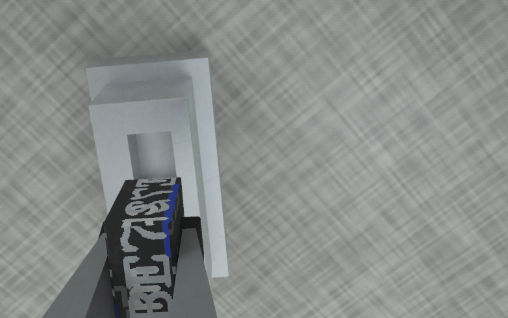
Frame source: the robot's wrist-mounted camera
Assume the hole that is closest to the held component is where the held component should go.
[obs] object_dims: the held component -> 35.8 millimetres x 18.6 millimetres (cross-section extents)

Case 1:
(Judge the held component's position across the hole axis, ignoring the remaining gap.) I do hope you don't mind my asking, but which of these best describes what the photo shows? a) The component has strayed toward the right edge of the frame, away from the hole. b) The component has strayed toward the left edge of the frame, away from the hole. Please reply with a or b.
a
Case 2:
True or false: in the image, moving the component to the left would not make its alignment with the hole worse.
True
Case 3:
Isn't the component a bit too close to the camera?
Yes
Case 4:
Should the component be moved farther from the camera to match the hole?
Yes
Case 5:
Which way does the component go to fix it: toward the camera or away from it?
Away from the camera, 11 mm.
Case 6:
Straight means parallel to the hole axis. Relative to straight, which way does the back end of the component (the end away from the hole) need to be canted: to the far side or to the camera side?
Far side
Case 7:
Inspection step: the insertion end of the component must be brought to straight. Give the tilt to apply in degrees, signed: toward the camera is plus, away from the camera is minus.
3.1°
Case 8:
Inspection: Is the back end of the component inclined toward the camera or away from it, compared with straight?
The back end is inclined 3.1° toward the camera.
